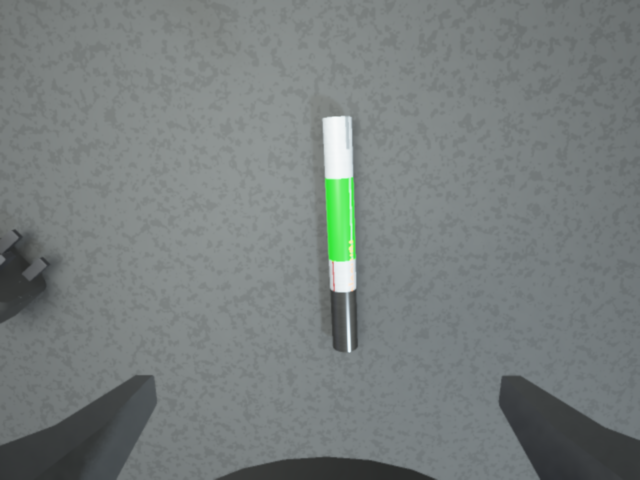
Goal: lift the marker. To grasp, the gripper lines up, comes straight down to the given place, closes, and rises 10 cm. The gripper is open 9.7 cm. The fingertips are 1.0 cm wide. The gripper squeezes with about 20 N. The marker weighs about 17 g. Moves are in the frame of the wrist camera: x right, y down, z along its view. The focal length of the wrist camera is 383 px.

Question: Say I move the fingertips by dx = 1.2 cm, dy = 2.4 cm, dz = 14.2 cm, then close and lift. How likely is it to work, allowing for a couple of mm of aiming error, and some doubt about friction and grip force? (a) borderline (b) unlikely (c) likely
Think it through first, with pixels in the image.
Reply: Open fingertips: (267, 341) and (415, 341)
Their height above the table: 0.4 cm
Way in: clear.
The fingers overlap it by 1.2 cm from their tips.
Width at the pads: 1.5 cm
Once gripped, the pads press on it head-on.
Weight: about 17 g
Center of mass: (341, 240), 6.8 cm horizontally from the middle of where it's gripped
The pads can hold that.
Answer: c

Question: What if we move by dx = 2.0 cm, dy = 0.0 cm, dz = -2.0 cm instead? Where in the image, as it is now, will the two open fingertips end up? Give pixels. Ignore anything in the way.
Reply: (204, 421) and (626, 422)

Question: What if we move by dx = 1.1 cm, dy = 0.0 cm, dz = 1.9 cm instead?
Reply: (212, 366) and (505, 366)
